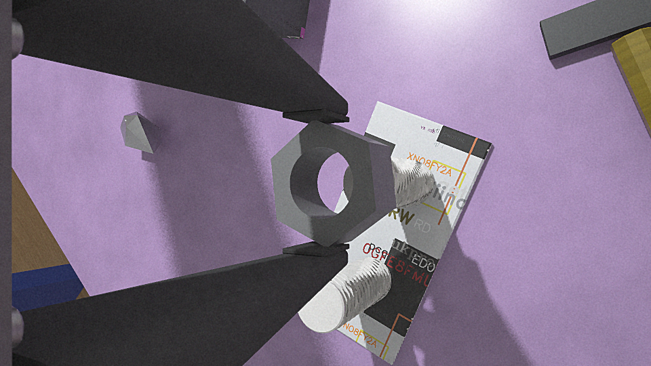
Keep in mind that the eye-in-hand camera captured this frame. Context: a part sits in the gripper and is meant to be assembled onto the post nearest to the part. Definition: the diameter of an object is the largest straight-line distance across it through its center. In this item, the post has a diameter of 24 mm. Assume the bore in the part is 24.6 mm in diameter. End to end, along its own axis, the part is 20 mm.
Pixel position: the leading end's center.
(345, 183)

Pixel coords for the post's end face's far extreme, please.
(343, 183)

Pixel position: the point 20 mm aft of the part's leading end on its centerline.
(320, 183)

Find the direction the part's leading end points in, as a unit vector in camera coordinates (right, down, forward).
[0.47, 0.00, 0.89]

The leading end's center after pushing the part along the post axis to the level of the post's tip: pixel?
(356, 182)

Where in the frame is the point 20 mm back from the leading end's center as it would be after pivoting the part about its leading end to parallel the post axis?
(321, 183)

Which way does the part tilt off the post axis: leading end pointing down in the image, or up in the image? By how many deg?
down, 0.1°

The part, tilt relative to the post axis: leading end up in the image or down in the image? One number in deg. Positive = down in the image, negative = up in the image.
0.1

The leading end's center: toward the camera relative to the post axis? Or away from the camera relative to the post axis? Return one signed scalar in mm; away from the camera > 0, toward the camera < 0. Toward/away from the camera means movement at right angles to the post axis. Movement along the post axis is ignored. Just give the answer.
5

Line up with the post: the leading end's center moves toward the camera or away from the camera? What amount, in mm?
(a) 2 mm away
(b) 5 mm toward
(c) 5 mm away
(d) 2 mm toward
b
